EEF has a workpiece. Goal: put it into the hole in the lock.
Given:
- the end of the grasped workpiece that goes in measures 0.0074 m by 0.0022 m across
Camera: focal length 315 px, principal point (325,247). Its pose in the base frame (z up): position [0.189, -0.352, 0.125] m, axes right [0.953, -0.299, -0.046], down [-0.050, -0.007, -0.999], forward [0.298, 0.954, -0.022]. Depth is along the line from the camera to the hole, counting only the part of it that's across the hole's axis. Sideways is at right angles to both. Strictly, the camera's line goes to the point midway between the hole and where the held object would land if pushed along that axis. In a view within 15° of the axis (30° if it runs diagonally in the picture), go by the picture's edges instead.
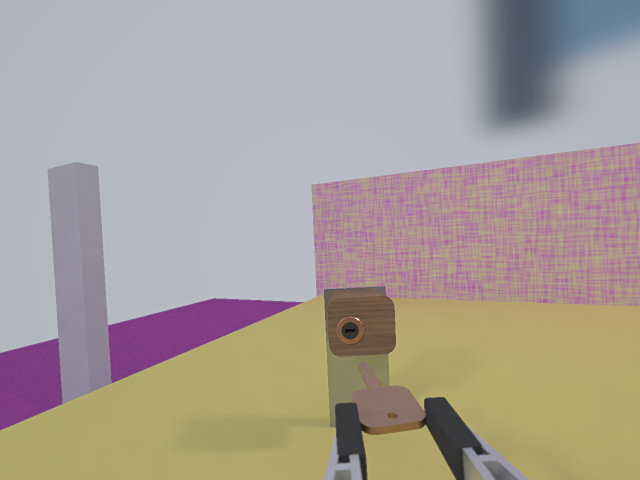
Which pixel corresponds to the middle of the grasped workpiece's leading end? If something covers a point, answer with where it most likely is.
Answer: (363,363)
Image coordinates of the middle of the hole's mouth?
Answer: (350,330)
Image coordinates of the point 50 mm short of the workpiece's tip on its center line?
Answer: (392,419)
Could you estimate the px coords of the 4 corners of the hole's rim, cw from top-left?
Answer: (344,329), (355,328), (355,332), (345,332)
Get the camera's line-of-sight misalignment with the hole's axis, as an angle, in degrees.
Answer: 17 degrees
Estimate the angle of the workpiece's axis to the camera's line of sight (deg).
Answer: 28 degrees
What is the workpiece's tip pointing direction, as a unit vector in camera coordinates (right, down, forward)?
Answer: [-0.11, -0.08, 0.99]
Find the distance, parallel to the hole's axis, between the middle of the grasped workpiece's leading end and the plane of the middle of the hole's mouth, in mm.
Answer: Unclear from this far: probably 46 to 72 mm. A closer look would help.
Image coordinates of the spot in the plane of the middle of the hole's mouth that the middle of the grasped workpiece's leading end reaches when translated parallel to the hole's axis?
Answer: (350,329)
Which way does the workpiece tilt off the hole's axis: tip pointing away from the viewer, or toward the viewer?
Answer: Toward
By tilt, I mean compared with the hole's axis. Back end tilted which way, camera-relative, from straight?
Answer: Away from the camera.
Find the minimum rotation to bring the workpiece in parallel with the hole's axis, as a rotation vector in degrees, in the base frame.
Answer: [-4, 1, -5]
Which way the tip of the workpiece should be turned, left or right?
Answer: It should be turned to the right.
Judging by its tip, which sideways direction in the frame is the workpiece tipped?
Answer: Left
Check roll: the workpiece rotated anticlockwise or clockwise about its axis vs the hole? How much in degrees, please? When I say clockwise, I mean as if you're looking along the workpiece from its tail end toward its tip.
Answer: Anticlockwise, 1 degree
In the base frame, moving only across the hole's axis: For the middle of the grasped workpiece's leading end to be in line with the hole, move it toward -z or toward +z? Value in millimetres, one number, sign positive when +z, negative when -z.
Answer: -0.8
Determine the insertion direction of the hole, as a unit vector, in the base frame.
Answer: [0.27, 0.96, 0.00]
